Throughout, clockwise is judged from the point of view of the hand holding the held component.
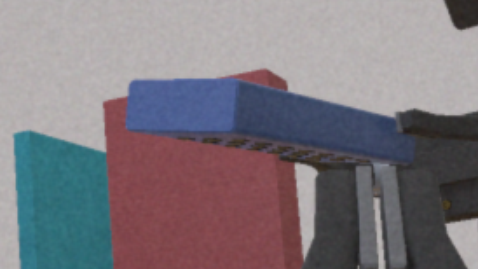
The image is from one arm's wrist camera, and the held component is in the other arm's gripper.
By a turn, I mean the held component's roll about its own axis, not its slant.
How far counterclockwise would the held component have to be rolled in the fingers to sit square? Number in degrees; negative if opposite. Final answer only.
-13
